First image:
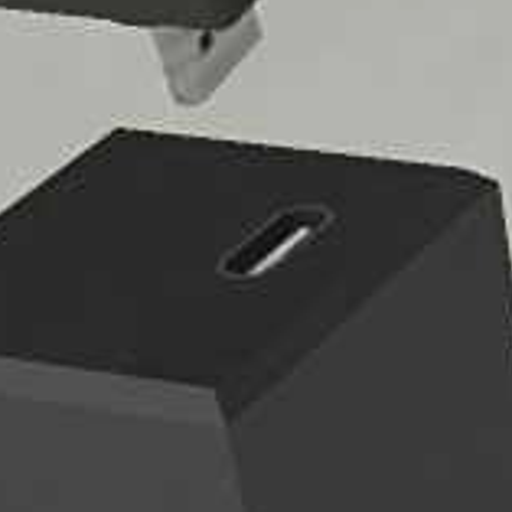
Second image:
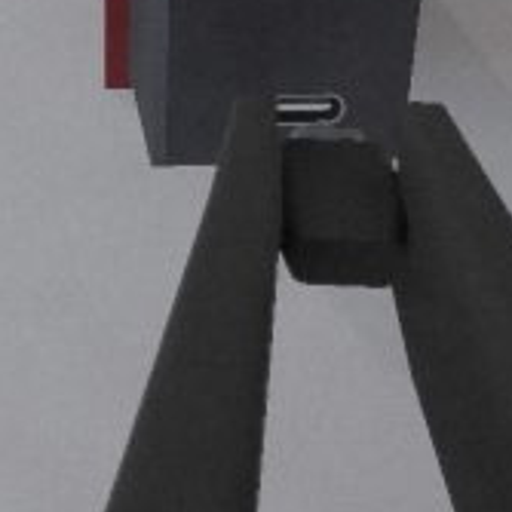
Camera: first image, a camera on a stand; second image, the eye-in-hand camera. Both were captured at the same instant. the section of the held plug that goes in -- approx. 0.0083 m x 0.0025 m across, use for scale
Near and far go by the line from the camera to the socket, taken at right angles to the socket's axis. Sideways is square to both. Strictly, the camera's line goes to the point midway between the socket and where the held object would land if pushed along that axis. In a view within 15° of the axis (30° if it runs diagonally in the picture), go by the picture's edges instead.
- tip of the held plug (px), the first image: (218, 69)
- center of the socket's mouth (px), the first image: (276, 241)
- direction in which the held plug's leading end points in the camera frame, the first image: [0.12, 0.76, 0.64]
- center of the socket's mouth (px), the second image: (305, 109)
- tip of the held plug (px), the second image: (326, 136)
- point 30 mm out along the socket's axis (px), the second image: (373, 226)
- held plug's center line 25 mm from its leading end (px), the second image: (343, 246)
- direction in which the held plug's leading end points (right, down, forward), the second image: [0.01, -0.42, 0.91]
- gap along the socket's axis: 12 mm
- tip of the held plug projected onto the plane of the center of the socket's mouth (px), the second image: (304, 98)
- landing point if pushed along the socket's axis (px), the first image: (251, 240)

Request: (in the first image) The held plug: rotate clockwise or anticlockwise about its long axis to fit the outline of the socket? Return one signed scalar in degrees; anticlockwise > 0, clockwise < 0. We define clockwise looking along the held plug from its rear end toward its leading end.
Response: 0

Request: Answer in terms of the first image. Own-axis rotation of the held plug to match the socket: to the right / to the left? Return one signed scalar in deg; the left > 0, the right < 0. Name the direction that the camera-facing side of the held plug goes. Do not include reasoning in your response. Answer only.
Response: 0

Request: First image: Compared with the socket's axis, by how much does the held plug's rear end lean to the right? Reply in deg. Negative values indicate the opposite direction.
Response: -6

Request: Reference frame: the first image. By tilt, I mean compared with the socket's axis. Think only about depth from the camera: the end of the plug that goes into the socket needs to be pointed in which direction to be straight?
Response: Toward the camera

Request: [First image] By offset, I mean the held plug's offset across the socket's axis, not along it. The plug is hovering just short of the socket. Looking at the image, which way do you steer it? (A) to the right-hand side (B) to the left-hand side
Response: A

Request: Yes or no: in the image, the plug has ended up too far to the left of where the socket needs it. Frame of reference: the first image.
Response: Yes

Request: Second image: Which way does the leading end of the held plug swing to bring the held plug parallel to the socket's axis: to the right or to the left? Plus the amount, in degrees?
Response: left, 9°

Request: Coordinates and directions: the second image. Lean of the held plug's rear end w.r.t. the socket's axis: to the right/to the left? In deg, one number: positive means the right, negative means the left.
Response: -9
